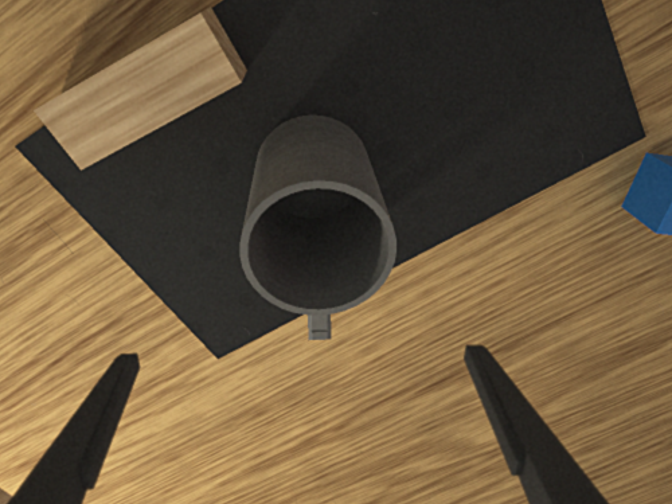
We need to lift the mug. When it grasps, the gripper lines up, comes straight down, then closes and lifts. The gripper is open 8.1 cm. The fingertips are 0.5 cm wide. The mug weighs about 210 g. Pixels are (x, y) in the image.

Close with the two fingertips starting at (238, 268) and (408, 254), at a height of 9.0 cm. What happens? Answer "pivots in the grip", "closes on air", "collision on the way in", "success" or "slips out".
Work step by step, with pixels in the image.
Way in: clear.
The fingers overlap it by 0.8 cm from their tips.
Width at the pads: 6.7 cm
Once gripped, the pads press on it about 20° from head-on.
Weight: about 210 g
Center of mass: (315, 210), 0.5 cm horizontally from the middle of where it's gripped
The pads can hold that.
Answer: success
